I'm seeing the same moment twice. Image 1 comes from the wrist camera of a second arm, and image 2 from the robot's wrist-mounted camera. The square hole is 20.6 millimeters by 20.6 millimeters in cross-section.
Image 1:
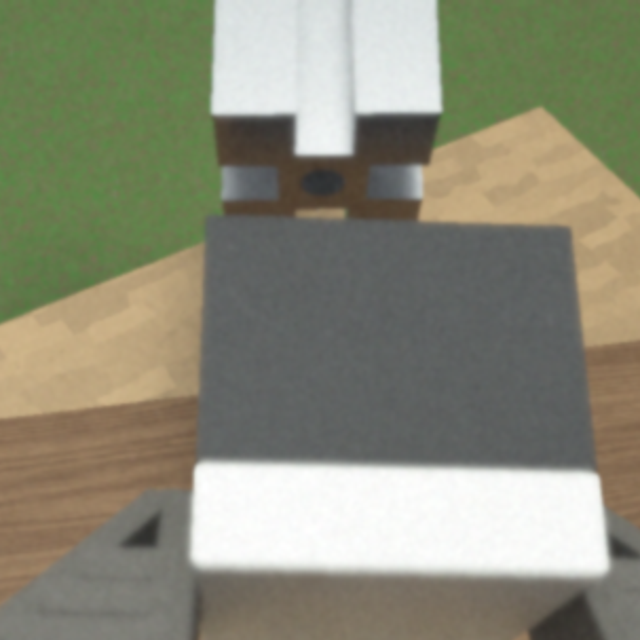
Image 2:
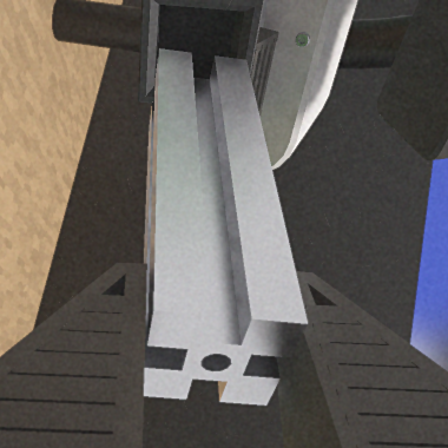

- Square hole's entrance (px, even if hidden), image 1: (364, 312)
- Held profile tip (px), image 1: (322, 183)
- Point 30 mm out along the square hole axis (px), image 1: (358, 56)
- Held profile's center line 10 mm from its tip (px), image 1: (322, 97)
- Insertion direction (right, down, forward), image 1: [-0.02, 0.94, -0.33]
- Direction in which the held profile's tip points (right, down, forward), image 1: [-0.02, 0.95, -0.30]
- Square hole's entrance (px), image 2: (196, 54)
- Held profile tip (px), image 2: (195, 95)
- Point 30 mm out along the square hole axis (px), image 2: (197, 114)
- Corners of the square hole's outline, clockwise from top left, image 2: (158, 7), (244, 14), (231, 95), (153, 89)
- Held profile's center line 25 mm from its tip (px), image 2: (199, 154)
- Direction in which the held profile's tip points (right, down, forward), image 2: [0.01, -0.72, 0.69]
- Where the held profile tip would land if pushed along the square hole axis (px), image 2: (195, 68)
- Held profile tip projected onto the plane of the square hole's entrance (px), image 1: (323, 310)

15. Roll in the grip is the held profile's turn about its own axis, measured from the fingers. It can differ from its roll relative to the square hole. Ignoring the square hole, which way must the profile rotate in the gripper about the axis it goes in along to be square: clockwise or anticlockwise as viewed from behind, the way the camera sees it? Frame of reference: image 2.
anticlockwise

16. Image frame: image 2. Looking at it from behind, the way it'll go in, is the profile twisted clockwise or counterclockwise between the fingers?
clockwise

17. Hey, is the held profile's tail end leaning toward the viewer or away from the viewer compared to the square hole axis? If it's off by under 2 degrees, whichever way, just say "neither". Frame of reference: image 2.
neither

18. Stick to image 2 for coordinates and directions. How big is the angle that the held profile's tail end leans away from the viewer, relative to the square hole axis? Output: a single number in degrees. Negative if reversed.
0

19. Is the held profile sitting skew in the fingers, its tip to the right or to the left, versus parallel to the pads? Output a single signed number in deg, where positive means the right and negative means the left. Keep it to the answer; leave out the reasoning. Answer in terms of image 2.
0

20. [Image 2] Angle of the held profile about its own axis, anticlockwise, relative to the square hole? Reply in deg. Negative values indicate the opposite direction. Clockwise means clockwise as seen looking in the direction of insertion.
-4

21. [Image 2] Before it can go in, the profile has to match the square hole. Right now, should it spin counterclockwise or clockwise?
counterclockwise

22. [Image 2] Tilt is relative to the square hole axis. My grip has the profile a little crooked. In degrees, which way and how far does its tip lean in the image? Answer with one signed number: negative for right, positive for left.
2°

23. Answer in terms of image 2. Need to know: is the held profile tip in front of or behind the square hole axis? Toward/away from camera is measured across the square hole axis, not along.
Behind

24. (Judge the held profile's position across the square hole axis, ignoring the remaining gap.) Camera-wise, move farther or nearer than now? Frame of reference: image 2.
Nearer
